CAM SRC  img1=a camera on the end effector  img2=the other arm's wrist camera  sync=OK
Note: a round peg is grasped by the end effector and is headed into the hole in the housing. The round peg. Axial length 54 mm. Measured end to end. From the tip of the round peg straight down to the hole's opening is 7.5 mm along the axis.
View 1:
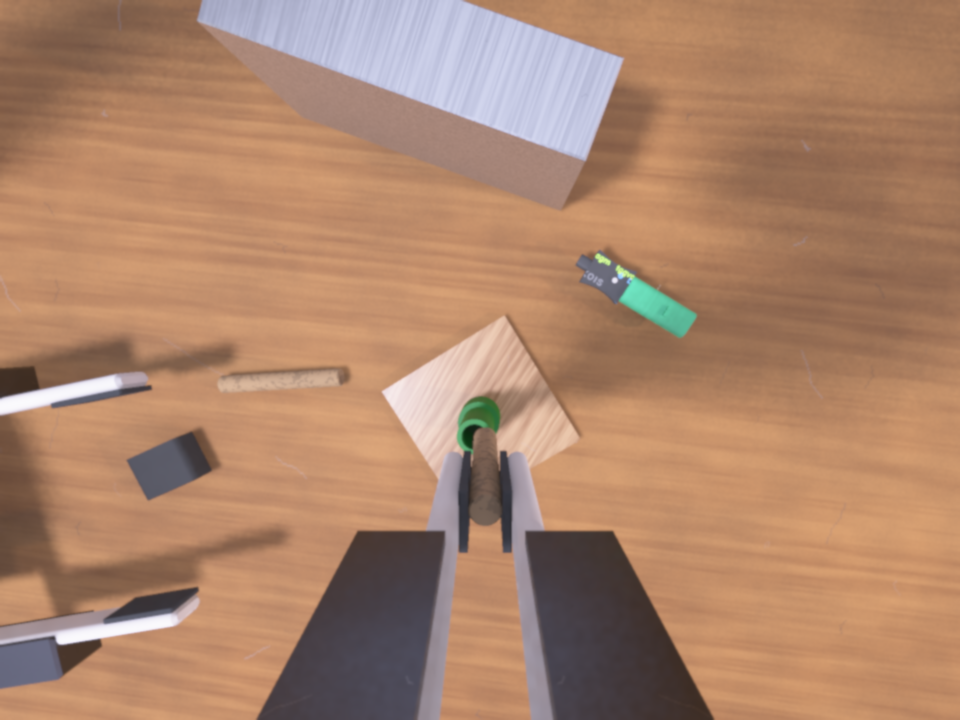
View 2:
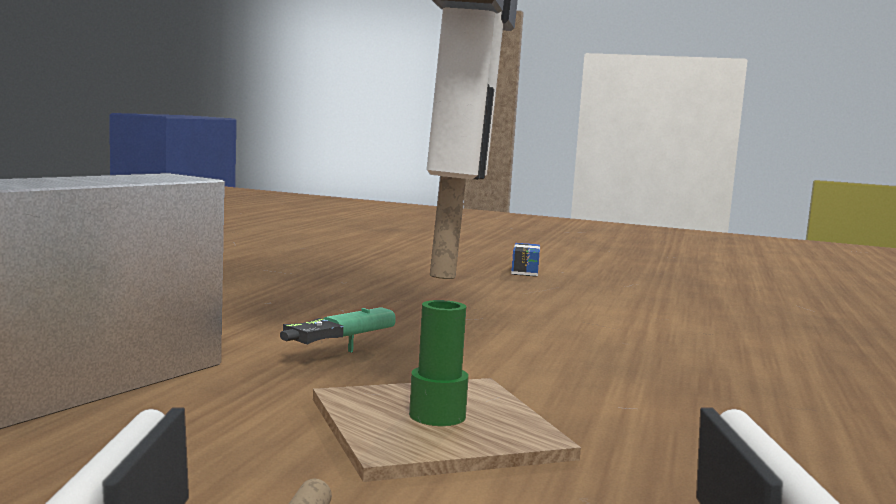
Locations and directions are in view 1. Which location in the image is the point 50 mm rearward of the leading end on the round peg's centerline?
(485, 503)
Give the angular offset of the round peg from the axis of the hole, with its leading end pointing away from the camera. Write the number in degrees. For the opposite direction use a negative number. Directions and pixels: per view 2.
-3
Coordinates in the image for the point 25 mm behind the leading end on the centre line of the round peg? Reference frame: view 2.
(451, 193)
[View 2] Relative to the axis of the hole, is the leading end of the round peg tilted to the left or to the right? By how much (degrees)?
Left, 3°
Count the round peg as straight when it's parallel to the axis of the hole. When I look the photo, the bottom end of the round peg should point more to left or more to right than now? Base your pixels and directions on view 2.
right
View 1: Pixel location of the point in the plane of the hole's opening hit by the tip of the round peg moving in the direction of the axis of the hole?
(486, 432)
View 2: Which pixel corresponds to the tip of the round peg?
(442, 277)
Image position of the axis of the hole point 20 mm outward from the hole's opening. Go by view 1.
(469, 454)
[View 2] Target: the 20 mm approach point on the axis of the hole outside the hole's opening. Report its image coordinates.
(448, 238)
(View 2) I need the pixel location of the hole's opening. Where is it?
(444, 305)
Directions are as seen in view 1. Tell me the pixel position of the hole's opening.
(474, 437)
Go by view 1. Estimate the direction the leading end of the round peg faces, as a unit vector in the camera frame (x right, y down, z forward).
[0.00, -0.15, 0.99]
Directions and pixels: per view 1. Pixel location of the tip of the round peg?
(485, 437)
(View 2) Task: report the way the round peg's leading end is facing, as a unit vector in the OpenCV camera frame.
[-0.10, 0.99, 0.11]
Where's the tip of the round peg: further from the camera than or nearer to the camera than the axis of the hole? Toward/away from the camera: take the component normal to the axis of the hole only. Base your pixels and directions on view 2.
Further
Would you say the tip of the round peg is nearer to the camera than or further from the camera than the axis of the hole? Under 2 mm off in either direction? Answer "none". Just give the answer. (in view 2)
Further
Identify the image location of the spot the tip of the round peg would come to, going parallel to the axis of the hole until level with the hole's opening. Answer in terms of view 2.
(441, 301)
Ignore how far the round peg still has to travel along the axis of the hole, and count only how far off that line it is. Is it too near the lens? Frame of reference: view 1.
Yes
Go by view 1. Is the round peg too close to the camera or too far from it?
Too close
